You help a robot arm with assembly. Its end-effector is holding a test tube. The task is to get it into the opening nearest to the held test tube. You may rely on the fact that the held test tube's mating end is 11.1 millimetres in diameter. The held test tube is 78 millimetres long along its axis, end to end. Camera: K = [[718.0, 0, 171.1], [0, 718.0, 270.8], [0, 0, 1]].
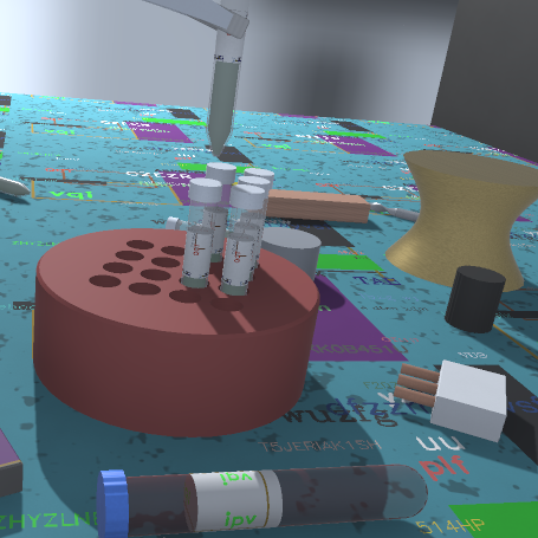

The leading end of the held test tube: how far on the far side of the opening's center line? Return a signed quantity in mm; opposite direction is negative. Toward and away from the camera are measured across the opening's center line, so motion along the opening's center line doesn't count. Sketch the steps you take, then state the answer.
Tip at (216, 156), opening at (202, 269)
Gap along the axis ≈ 50.8 mm
Pushed straight in, it lands at (201, 269)
Its miss has a component of 0.2 px to the near side
Scale that way ≈ 0.79 px/mm
Offset = 0.2 / 0.79 = 0.3 mm
Answer: -0.3
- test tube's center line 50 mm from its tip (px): (231, 30)
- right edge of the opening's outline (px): (217, 270)
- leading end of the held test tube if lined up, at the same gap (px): (216, 156)
